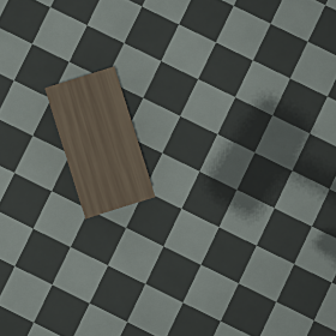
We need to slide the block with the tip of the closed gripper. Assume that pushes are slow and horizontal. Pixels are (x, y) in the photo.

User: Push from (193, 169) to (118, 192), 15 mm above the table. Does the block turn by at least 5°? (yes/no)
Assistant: yes
